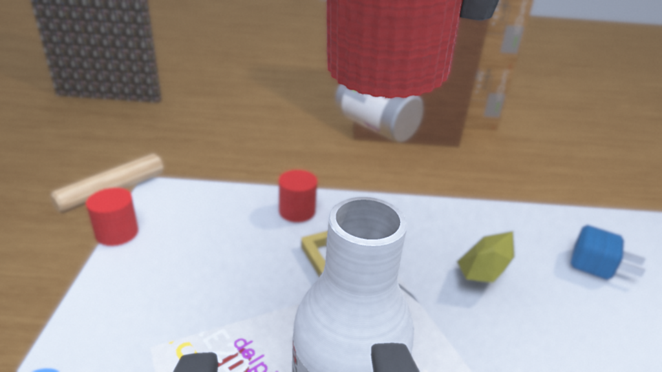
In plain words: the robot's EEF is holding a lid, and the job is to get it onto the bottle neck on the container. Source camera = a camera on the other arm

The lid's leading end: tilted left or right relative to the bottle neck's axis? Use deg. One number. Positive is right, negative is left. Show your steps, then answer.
Leading end at (388, 64)
10 mm back along its center line: (391, 23)
If it were straight, that would be at (393, 21)
The difference has a component of 1.8 px left
At about 4.54 px/mm, that's 1.8 / 4.54 = 0.4 mm
Its top leans asin(0.4 / 10) = 2° that way, so its leading end points right
Answer: +2

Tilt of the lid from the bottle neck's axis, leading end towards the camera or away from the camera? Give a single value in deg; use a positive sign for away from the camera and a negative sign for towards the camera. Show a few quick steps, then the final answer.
If it were straight, the lid would be seen about 70° from end-on
It's seen about 61° from end-on
Its top leans 70 - 61 = 9° towards the camera, so its leading end points away from the camera
Answer: +9
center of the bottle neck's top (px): (367, 218)
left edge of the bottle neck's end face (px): (330, 213)
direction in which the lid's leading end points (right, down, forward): [0.00, 0.73, 0.69]
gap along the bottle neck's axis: 45.7 mm
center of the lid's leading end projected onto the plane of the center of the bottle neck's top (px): (368, 218)
